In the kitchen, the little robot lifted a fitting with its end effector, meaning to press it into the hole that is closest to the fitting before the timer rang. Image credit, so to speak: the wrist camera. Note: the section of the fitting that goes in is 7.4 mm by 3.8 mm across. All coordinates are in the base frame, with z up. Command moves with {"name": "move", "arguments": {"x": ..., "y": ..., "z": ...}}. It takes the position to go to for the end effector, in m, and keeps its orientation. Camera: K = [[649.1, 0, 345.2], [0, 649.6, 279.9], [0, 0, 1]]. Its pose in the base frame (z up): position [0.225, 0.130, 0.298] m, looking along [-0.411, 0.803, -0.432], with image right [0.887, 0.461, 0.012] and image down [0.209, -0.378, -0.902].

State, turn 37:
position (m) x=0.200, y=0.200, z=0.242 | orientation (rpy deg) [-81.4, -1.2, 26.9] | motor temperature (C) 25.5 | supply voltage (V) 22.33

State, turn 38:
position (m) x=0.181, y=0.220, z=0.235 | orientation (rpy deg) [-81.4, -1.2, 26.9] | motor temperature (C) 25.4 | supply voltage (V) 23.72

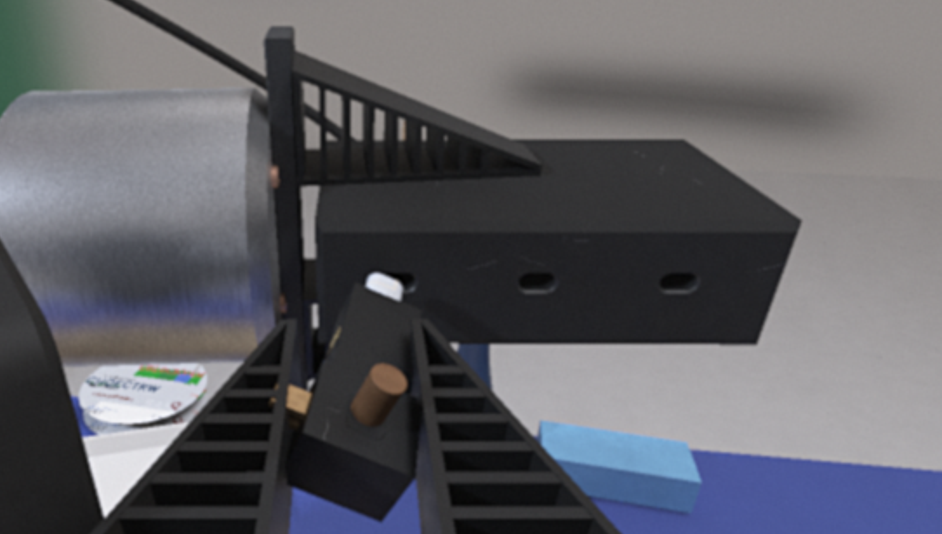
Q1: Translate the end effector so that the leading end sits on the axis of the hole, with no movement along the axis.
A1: {"name": "move", "arguments": {"x": 0.184, "y": 0.221, "z": 0.232}}

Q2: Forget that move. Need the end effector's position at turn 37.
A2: x=0.200, y=0.200, z=0.242
